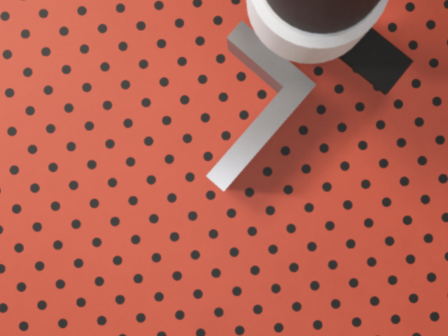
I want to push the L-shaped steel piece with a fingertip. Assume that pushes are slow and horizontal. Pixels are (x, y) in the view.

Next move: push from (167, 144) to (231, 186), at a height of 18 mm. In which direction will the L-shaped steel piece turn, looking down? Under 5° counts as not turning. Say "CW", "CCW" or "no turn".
CCW
